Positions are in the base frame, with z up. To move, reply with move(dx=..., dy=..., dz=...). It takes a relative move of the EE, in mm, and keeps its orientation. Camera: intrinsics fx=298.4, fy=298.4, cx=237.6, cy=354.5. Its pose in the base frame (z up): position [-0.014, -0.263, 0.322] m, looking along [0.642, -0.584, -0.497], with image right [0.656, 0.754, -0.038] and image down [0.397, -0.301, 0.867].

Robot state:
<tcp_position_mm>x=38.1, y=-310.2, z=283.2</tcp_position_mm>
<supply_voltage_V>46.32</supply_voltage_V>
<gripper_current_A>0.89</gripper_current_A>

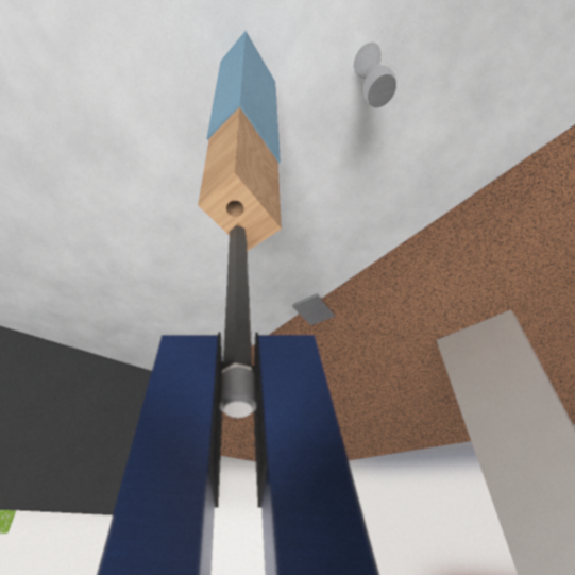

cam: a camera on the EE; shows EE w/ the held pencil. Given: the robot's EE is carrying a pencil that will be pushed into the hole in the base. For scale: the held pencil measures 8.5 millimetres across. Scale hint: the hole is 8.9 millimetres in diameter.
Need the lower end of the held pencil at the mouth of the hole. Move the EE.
move(dx=-3.9, dy=1.1, dz=-6.3)
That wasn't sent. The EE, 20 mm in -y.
move(dx=0.0, dy=-20.0, dz=0.0)
